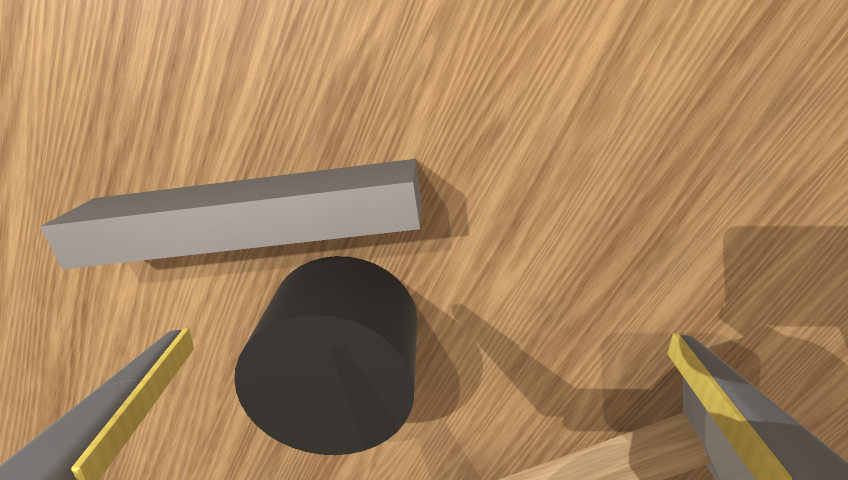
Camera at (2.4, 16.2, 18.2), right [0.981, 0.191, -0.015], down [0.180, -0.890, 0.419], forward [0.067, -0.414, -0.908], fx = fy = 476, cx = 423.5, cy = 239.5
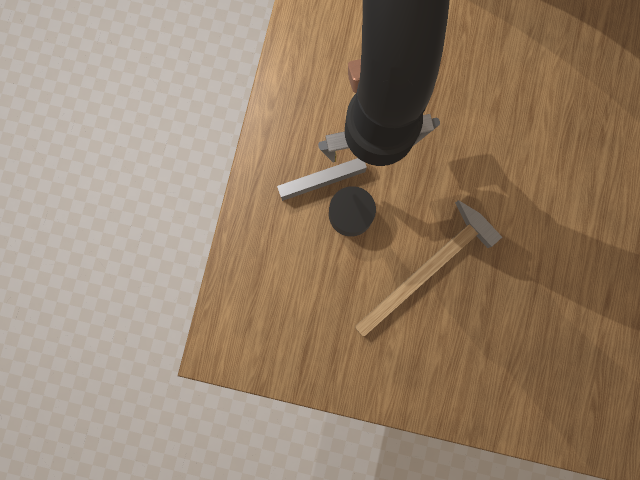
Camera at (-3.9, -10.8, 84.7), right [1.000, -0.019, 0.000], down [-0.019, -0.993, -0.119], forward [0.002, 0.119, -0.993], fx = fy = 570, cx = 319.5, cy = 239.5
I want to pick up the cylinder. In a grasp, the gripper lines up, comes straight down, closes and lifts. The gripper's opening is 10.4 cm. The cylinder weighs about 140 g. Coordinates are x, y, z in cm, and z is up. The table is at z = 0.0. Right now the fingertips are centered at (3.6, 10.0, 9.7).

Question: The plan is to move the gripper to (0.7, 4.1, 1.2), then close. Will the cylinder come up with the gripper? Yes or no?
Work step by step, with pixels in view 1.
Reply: Open fingertips: (215, 316) and (457, 318)
Their height above the table: 1.2 cm
Way in: clear.
The fingers overlap it by 3.4 cm from their tips.
Width at the pads: 6.4 cm
Once gripped, the pads press on it about 15° from head-on.
Weight: about 140 g
Center of mass: (335, 352), 1.0 cm horizontally from the middle of where it's gripped
The pads can hold that.
Answer: Yes
